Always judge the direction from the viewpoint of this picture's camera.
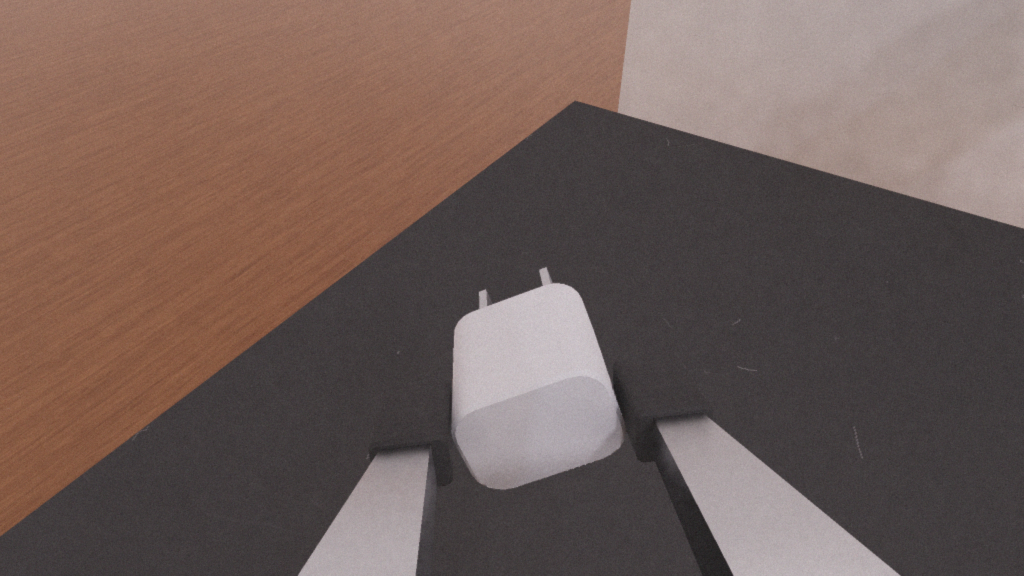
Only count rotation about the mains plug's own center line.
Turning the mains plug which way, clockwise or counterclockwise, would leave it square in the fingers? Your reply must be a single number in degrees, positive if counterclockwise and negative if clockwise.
-16
